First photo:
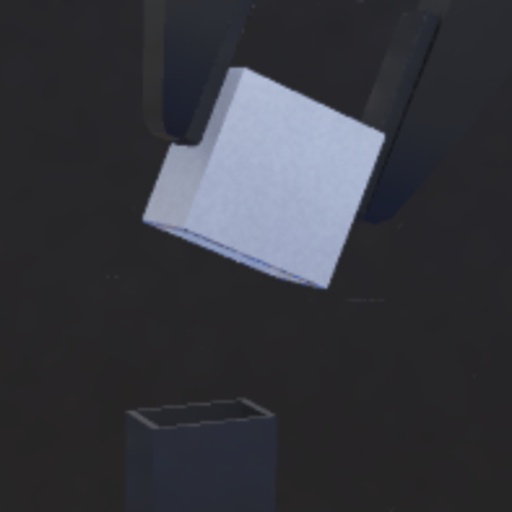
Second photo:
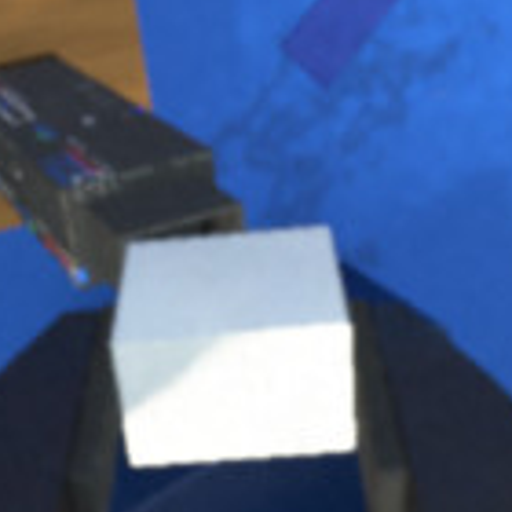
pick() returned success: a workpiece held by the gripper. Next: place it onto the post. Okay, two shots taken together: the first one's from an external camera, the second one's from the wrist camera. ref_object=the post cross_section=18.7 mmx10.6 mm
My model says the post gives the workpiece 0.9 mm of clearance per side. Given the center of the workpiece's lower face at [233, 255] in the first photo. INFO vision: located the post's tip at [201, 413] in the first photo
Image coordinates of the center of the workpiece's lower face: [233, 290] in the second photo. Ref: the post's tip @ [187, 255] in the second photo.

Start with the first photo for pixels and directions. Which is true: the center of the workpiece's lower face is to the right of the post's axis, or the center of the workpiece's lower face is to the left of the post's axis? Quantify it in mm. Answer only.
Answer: Right, 4.3 mm

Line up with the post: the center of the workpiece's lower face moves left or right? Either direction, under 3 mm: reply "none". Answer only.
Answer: Left

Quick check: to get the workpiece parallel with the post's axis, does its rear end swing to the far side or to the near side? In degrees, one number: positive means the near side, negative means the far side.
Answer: 13

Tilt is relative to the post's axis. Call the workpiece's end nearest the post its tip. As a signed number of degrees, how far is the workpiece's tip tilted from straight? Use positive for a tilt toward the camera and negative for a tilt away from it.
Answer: +13°

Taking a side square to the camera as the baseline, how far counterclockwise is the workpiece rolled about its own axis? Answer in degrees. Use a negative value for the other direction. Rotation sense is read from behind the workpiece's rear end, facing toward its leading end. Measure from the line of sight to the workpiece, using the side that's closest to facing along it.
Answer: 25

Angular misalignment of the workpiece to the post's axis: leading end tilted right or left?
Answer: Left

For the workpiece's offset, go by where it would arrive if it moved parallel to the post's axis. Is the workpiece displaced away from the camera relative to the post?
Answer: No

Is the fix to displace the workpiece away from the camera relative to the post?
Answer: Yes

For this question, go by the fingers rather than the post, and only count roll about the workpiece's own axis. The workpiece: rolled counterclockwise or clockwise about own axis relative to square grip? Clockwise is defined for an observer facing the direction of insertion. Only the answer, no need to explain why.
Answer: Counterclockwise
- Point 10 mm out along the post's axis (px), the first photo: [201, 344]
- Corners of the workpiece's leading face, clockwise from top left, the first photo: [141, 221], [182, 230], [326, 290], [278, 278]
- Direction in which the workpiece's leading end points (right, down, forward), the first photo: [-0.36, 0.93, 0.02]
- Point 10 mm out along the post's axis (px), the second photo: [215, 279]
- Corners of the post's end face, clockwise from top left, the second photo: [117, 237], [243, 202], [251, 271], [130, 307]
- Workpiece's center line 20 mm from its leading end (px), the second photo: [235, 384]
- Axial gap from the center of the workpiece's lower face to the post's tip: 23.1 mm
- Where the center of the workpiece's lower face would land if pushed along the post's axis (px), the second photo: [164, 231]
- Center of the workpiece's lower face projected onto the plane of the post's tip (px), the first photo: [231, 419]
